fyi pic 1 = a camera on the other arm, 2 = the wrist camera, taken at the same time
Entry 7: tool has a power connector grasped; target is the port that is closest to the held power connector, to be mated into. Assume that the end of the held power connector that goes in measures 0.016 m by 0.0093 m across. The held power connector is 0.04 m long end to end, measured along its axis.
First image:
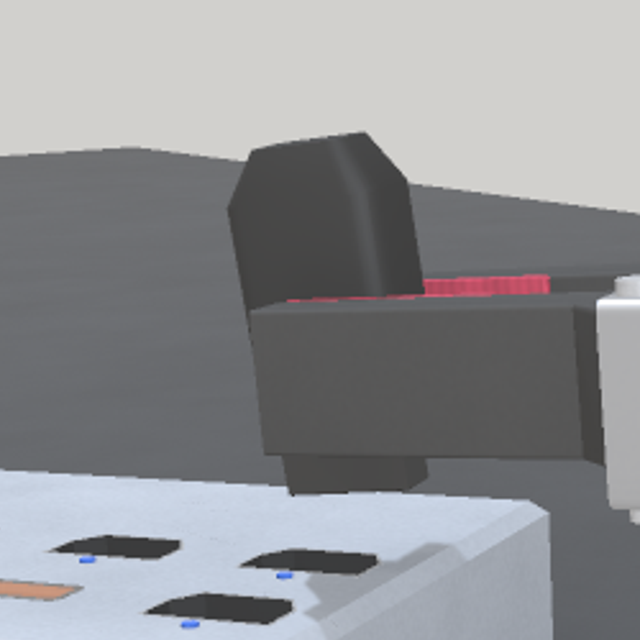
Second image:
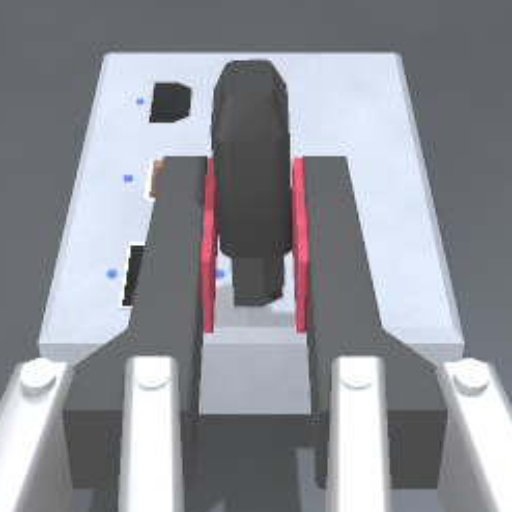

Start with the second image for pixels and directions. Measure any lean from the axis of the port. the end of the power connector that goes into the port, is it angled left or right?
right
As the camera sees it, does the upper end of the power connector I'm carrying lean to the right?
No
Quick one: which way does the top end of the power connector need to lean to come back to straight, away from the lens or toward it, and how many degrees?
Toward the lens, 5.5°
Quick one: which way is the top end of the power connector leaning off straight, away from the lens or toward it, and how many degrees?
Away from the lens, 5.5°
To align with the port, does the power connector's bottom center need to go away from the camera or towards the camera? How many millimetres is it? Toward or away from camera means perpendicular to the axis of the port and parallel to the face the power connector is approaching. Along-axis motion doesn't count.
7.4 mm away
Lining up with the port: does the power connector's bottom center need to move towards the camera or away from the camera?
away
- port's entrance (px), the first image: [315, 561]
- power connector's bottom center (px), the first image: [365, 483]
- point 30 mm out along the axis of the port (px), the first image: [299, 314]
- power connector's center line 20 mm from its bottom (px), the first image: [337, 317]
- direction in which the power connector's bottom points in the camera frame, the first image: [0.15, 0.96, 0.25]
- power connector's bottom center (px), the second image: [259, 266]
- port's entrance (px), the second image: [258, 274]
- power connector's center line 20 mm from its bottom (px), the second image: [254, 177]
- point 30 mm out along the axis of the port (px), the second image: [258, 157]
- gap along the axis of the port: 10.0 mm
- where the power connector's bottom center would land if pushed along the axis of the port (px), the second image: [259, 303]
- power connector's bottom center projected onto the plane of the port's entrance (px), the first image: [370, 564]
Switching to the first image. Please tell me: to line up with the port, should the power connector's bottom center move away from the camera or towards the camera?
away
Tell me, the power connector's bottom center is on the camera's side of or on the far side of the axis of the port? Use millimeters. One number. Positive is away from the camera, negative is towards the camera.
-3.4
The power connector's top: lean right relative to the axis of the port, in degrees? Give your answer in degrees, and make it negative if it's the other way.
-6.1
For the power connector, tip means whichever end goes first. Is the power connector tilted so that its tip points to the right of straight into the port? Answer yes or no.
yes
